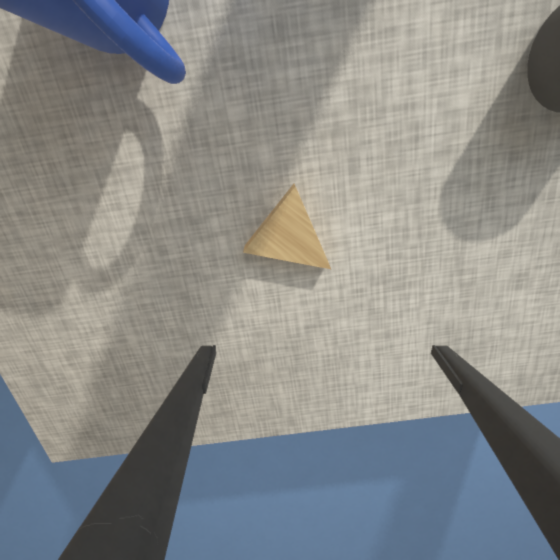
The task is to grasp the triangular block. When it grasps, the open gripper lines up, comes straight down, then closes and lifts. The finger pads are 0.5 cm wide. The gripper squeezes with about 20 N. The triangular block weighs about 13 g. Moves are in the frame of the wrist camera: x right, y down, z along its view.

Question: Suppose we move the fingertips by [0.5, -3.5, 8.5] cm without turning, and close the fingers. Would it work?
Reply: No.
